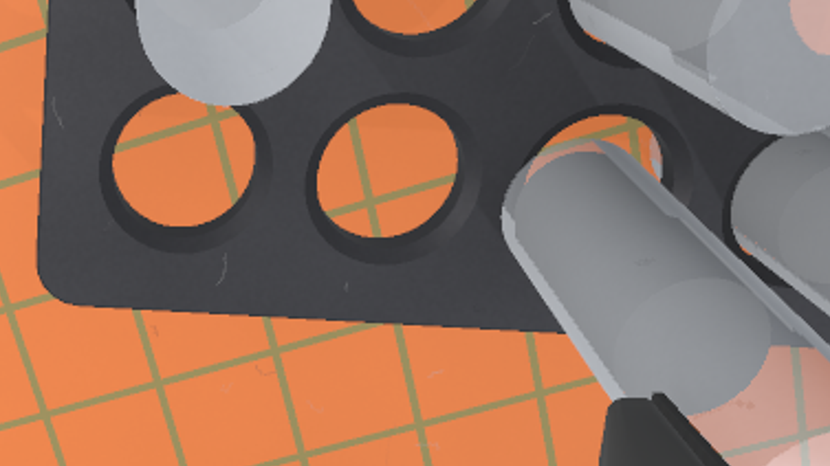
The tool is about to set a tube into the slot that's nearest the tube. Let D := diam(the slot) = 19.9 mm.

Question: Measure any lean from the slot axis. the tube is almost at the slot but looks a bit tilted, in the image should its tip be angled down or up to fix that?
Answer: its tip should be angled down.
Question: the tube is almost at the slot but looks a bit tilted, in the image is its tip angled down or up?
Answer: its tip is angled up.
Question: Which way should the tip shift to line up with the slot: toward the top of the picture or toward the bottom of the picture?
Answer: up
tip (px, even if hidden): [572, 206]
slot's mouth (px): [602, 192]
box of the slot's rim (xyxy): [526, 118, 678, 263]
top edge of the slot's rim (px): [616, 118]
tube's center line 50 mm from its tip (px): [699, 358]
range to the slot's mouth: 21.9 cm
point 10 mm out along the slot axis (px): [625, 213]
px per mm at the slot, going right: 7.5
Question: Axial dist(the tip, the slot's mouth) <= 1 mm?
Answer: yes
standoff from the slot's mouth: 0.6 mm
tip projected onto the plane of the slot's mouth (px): [571, 205]
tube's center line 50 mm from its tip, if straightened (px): [703, 337]
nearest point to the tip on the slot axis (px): [603, 193]
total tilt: 3 degrees
